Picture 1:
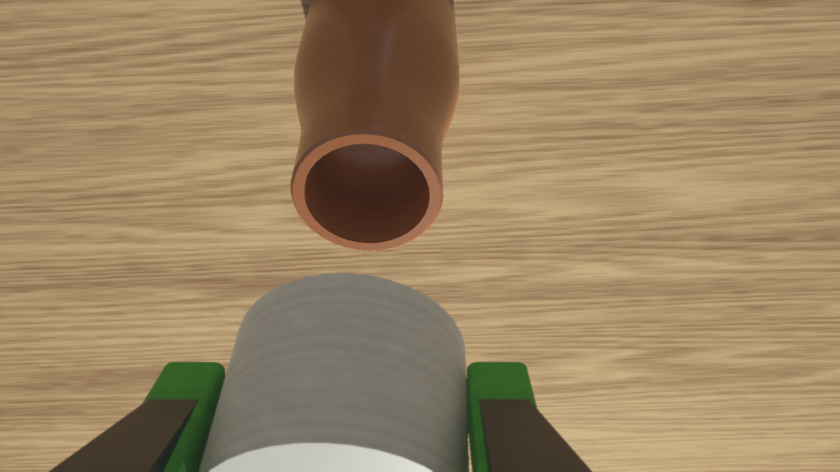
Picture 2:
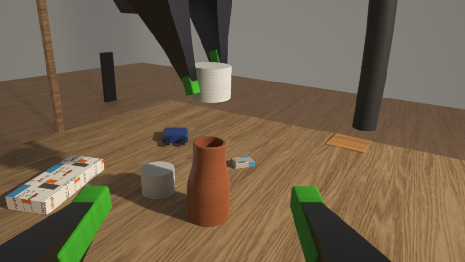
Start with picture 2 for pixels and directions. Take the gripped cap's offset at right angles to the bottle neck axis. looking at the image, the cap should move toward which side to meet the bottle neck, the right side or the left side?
the right side
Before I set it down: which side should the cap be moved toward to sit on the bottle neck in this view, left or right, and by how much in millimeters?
Right, 0.8 millimeters
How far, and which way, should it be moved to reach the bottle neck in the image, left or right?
0.8 mm right
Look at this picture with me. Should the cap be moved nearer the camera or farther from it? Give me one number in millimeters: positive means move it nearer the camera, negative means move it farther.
+0.6 mm
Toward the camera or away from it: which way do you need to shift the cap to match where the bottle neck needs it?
Toward
